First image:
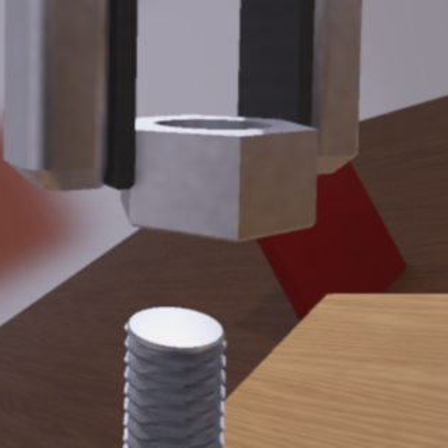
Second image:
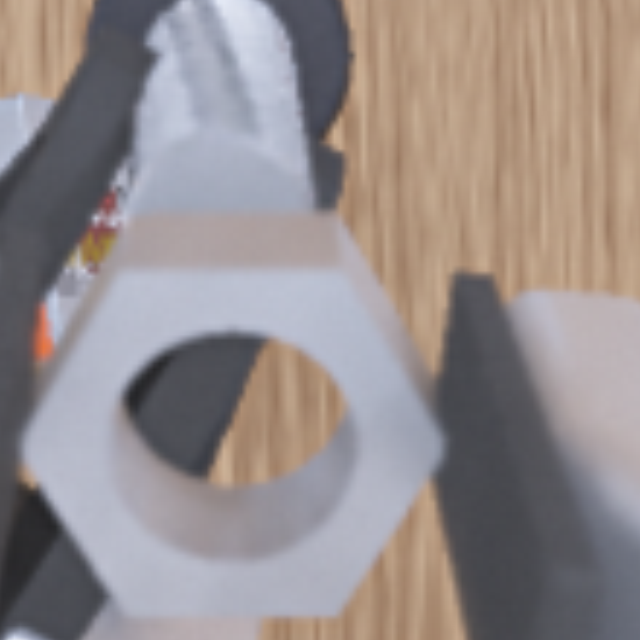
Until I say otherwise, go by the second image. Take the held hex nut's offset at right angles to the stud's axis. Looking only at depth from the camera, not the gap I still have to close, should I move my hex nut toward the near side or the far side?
Toward the near side.
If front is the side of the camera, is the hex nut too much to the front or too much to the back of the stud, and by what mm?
Too much to the back, 3.7 mm.
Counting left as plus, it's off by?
-0.7 mm
